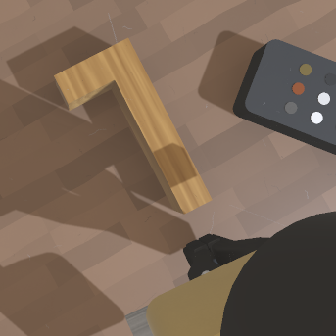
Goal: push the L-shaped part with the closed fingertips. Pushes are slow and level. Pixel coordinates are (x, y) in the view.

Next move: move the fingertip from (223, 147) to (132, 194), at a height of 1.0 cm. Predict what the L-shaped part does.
It slides, and turns clockwise by about 40° (seen from above).
